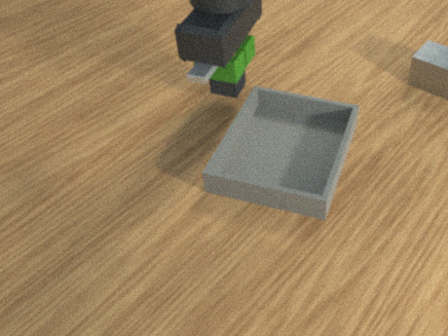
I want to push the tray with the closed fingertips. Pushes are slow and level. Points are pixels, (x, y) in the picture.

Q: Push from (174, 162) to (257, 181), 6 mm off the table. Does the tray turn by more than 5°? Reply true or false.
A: true
